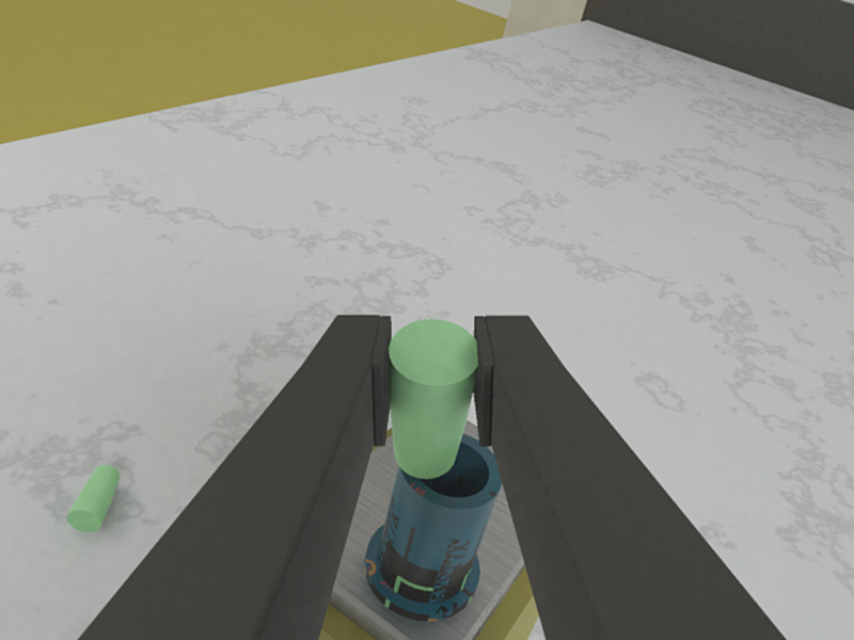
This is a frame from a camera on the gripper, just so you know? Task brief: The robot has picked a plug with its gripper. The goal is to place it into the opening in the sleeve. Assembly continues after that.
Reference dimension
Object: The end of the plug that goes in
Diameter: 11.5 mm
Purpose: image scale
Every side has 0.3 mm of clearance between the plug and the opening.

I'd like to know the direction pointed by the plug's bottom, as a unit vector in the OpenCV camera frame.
[-0.06, 0.71, 0.70]
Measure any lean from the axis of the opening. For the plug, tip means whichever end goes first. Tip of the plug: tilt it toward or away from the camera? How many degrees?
Toward, 10°
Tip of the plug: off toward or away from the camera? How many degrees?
Away, 10°
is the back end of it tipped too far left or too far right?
left
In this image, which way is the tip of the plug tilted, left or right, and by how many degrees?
Right, 5 degrees
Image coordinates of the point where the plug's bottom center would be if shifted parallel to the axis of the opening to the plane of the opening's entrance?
(423,459)
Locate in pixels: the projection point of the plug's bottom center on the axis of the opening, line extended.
(453,459)
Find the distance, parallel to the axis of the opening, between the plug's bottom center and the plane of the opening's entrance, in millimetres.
2 mm
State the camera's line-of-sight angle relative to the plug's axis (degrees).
35°
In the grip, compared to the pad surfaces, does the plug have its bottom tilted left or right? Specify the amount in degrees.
left, 4°
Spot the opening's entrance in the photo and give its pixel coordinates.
(451,467)
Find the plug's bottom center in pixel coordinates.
(425,452)
